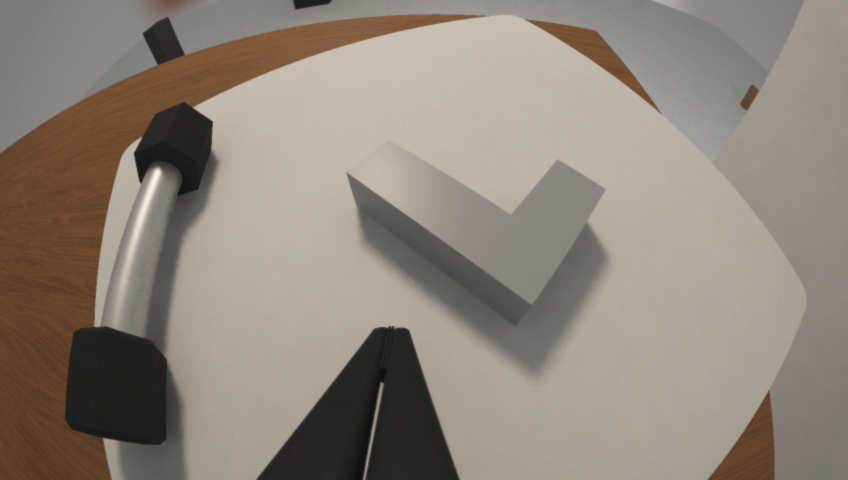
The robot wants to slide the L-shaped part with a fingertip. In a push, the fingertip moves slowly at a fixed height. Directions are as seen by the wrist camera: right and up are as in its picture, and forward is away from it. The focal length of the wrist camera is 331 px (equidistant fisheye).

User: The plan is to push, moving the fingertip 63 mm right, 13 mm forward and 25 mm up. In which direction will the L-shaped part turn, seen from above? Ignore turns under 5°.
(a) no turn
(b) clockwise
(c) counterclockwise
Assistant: c

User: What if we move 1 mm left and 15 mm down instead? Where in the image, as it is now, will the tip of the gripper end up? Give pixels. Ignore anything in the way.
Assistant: [390, 370]
